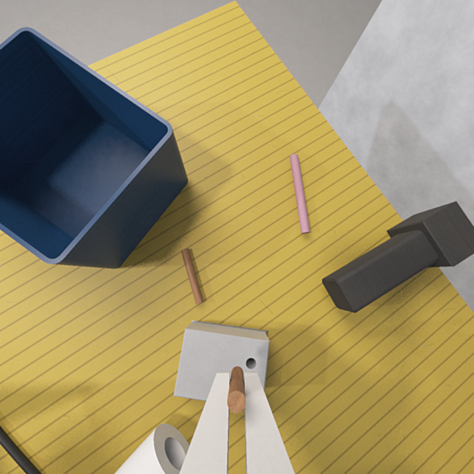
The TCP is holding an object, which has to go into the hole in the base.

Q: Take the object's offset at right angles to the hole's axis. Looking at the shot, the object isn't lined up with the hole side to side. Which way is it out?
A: Left
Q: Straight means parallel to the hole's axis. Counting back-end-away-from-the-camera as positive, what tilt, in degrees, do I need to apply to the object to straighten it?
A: 9 degrees
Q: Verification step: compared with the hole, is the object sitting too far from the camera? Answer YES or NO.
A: NO
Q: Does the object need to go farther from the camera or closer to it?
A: Farther from the camera, by 6.7 mm.
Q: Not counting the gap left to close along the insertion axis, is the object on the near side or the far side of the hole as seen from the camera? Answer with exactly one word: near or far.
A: near
